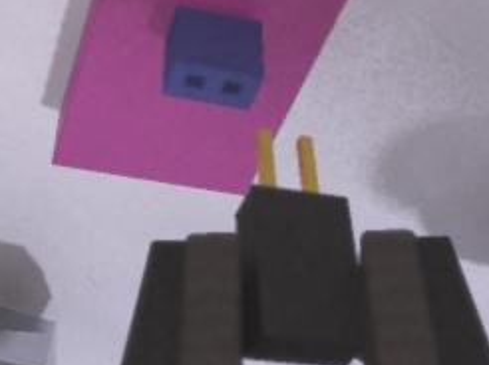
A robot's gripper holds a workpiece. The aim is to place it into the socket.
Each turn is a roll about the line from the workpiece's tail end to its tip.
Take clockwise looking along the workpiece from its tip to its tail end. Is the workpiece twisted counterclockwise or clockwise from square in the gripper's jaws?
counterclockwise
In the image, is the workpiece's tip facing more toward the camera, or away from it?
away
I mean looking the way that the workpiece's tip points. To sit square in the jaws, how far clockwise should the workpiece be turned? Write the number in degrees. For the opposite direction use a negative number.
-19
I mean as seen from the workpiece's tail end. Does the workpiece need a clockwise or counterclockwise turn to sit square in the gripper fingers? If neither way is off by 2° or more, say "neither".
counterclockwise
